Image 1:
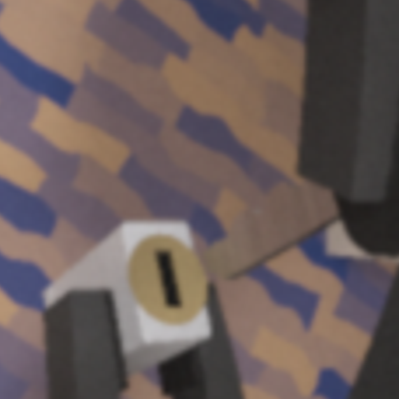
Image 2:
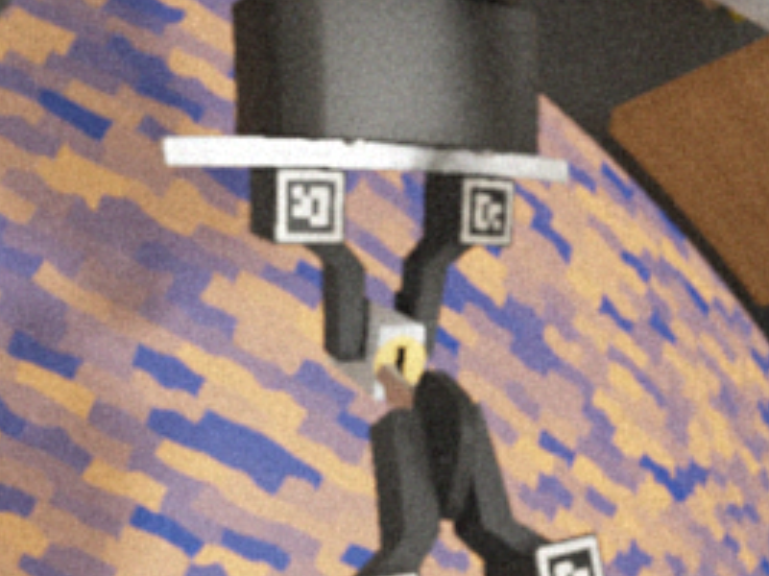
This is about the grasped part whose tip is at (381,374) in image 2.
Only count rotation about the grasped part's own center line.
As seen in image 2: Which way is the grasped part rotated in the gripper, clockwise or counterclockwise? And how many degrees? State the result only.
0°
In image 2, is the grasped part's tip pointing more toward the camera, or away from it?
away
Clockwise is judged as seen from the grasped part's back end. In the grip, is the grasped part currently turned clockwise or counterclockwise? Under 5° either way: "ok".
ok
